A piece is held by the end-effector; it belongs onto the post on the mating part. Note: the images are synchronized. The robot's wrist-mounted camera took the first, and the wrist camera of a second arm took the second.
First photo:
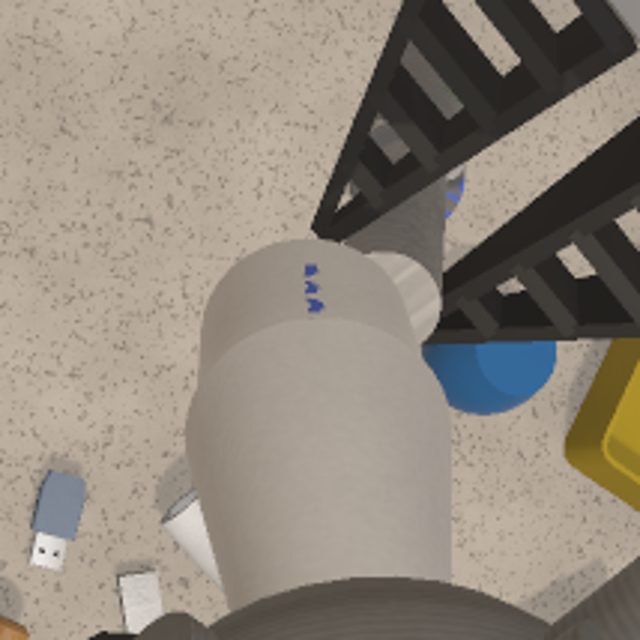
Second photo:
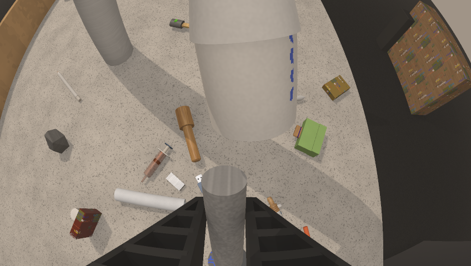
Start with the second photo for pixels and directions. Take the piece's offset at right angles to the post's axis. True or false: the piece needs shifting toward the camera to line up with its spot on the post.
True

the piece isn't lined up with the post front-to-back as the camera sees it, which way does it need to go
forward, toward the camera

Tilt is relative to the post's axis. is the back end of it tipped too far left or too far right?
left

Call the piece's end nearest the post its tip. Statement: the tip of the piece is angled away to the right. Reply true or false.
true

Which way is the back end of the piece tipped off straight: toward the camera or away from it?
The back end is tipped toward the camera.

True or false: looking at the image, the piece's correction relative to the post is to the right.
False

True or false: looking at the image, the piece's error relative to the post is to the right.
True
